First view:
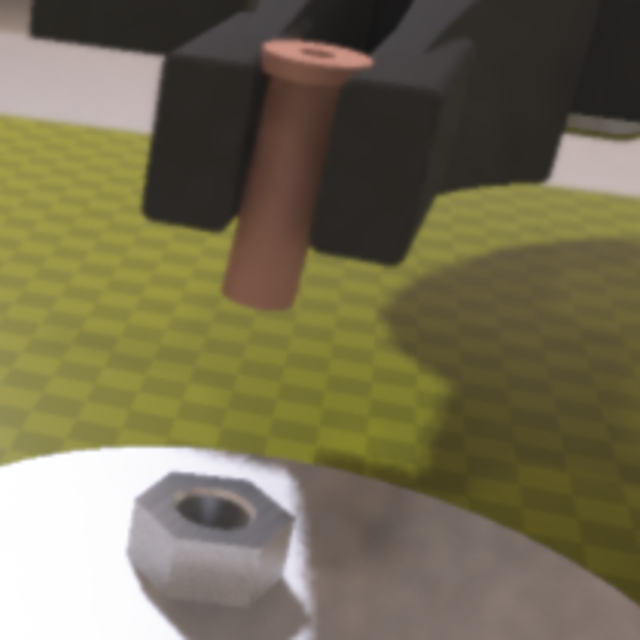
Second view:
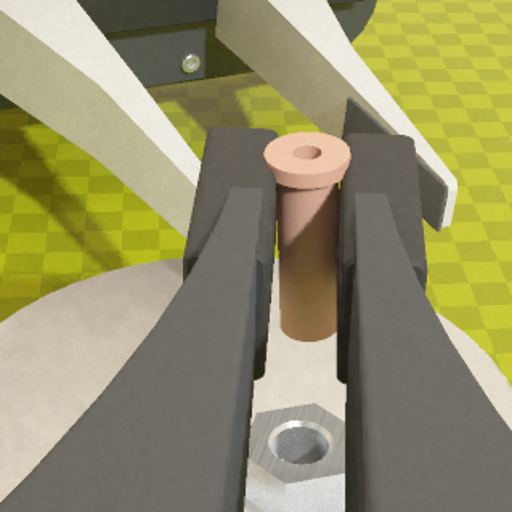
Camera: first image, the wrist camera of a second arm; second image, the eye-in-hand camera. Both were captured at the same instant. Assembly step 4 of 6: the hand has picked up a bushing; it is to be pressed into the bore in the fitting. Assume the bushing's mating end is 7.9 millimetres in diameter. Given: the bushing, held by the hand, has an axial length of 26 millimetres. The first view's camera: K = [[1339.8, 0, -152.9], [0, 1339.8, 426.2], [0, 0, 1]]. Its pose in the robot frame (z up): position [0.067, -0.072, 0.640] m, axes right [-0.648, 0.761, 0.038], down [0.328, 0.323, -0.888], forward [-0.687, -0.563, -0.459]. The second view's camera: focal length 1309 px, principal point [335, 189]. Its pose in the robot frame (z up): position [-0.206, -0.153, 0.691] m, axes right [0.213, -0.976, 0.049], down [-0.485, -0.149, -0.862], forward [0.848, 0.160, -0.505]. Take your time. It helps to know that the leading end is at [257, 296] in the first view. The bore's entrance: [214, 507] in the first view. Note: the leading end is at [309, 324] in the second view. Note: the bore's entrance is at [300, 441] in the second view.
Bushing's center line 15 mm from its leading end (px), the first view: [290, 162]
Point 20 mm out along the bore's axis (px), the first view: [244, 348]
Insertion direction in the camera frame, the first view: [-0.04, 0.89, 0.46]
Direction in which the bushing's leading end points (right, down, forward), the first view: [-0.09, 0.88, 0.47]
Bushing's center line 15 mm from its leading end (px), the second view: [308, 229]
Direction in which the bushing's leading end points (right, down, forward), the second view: [0.00, 0.86, 0.52]
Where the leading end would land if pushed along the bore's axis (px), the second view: [302, 462]
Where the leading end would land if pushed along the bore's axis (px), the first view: [220, 490]
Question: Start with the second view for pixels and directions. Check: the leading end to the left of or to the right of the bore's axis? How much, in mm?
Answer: Right, 0.4 mm
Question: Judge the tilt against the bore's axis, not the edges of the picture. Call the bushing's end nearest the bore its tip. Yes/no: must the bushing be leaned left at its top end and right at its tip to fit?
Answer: no
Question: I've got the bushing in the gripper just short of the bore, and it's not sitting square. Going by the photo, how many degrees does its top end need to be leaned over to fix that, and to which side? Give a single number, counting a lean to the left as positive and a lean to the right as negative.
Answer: -3°
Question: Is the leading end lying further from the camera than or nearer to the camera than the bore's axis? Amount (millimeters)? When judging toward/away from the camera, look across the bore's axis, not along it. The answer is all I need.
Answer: Nearer, 4.4 mm
